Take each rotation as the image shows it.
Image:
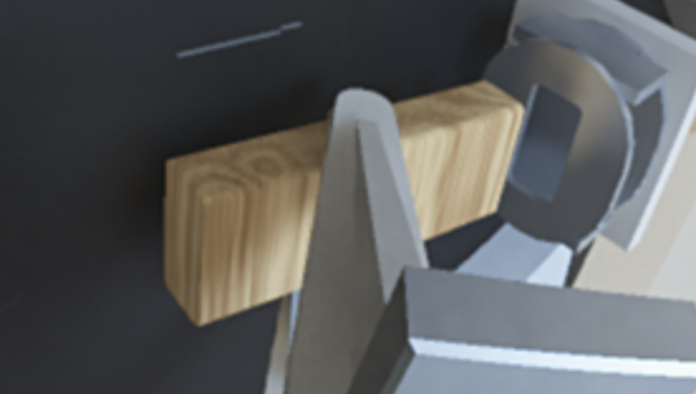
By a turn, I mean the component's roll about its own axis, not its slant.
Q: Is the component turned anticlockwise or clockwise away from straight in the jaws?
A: anticlockwise

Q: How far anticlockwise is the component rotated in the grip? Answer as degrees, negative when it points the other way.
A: 10

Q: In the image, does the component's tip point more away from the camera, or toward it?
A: away
